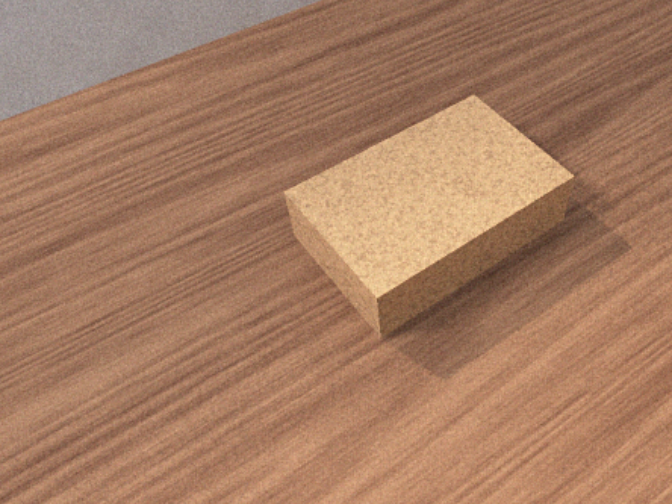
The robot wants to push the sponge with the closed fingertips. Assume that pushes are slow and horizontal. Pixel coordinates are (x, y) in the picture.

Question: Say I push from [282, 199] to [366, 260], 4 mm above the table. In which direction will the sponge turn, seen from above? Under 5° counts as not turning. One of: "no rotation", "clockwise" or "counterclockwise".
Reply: counterclockwise
